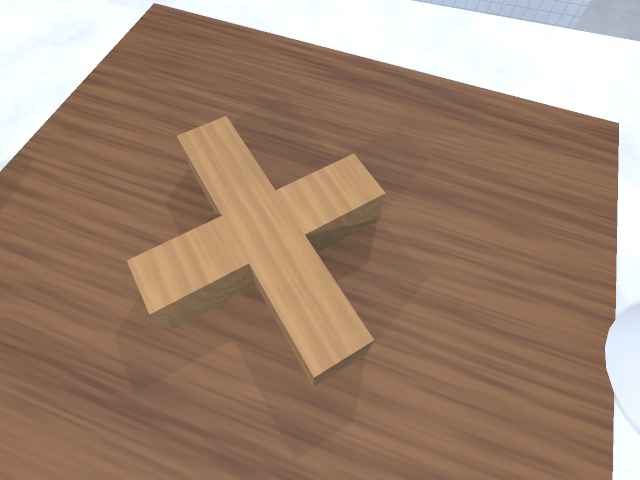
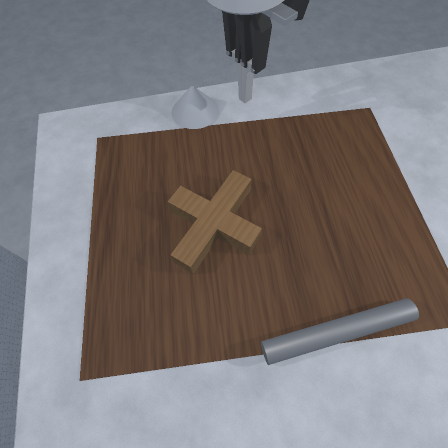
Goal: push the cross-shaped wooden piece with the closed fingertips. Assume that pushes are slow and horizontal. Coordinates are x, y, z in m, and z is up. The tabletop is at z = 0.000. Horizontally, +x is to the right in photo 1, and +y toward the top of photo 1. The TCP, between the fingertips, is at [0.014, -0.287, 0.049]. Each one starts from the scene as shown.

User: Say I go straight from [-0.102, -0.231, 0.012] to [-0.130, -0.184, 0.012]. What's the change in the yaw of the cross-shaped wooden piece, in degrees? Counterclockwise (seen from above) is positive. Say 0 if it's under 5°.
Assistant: -24

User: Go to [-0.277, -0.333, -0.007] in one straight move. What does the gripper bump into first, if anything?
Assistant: The table

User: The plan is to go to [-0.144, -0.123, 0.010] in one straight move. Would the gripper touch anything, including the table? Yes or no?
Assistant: Yes

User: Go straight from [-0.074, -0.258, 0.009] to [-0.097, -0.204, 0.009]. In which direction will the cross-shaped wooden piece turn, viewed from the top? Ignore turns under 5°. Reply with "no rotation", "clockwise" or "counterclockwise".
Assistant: no rotation

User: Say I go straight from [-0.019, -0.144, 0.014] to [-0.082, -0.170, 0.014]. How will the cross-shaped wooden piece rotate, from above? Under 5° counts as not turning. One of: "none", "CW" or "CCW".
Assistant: none

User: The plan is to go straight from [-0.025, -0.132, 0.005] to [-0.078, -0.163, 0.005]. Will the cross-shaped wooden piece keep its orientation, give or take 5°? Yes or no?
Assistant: Yes

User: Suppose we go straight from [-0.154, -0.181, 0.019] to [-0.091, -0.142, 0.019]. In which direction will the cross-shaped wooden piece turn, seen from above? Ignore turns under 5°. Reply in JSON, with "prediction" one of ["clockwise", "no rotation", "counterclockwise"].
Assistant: {"prediction": "clockwise"}

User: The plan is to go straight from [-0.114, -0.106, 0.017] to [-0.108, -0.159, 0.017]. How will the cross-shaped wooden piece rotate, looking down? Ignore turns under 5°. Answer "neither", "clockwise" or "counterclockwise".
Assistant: counterclockwise

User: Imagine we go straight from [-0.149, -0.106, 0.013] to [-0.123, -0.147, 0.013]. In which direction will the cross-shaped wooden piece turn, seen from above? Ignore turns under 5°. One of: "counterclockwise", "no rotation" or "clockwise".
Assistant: no rotation

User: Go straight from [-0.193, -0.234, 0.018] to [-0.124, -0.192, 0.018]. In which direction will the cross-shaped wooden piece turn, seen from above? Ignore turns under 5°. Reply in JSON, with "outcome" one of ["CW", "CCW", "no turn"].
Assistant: {"outcome": "no turn"}

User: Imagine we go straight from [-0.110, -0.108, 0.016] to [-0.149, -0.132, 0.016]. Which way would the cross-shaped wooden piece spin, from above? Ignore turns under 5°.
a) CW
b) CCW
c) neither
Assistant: b

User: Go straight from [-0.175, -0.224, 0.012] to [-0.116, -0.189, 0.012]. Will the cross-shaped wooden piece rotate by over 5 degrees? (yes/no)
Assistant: no

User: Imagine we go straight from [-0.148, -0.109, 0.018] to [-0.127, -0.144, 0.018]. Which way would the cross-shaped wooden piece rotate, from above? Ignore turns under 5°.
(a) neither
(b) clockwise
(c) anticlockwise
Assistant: a
